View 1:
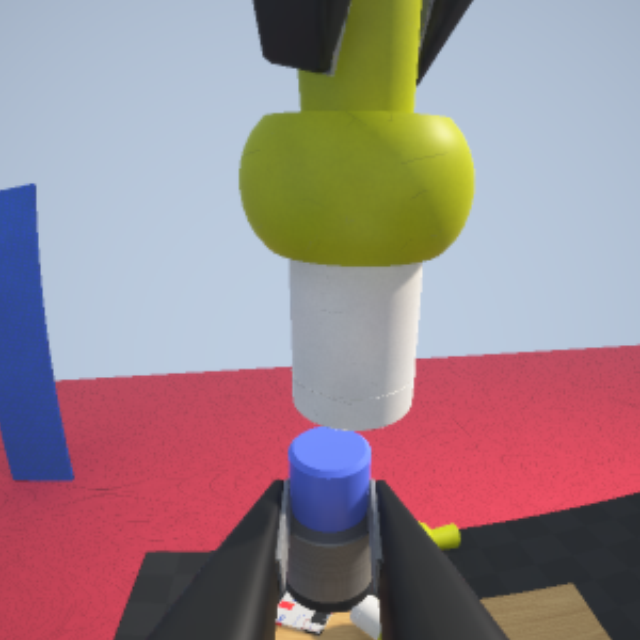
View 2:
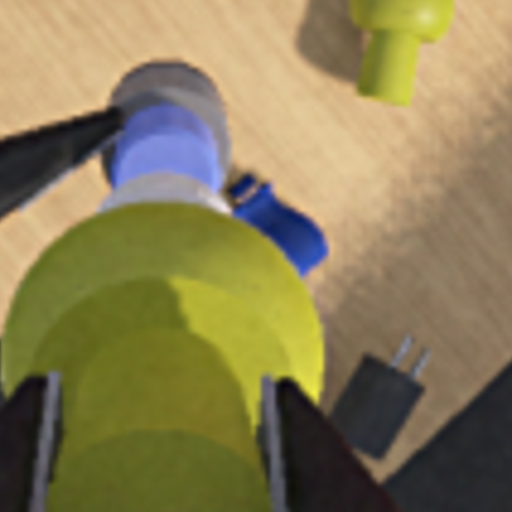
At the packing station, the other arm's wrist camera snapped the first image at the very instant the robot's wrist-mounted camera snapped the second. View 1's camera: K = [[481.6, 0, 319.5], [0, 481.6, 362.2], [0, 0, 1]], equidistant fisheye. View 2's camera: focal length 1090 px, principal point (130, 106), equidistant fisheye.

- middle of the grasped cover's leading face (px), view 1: (352, 397)
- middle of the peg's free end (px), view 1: (329, 446)
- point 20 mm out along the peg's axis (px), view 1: (330, 384)
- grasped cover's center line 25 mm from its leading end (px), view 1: (354, 301)
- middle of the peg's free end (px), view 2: (165, 181)
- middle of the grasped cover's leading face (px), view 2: (163, 243)
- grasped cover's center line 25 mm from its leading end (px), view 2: (162, 291)
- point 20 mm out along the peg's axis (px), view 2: (164, 209)
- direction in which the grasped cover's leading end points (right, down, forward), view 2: [0.03, -0.21, 0.98]
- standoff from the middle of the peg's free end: 19 mm
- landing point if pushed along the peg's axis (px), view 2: (164, 213)
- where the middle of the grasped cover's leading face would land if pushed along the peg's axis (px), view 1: (350, 457)

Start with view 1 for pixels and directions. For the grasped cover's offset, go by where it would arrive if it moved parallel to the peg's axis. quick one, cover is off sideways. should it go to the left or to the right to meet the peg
to the left

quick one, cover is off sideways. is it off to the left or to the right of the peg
to the right

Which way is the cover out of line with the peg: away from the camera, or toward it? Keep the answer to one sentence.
It is out of line toward the camera.

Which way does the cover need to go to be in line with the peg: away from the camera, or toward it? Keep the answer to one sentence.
It needs to go away from the camera.

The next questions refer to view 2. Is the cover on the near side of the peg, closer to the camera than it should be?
No

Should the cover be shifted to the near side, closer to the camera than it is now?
Yes
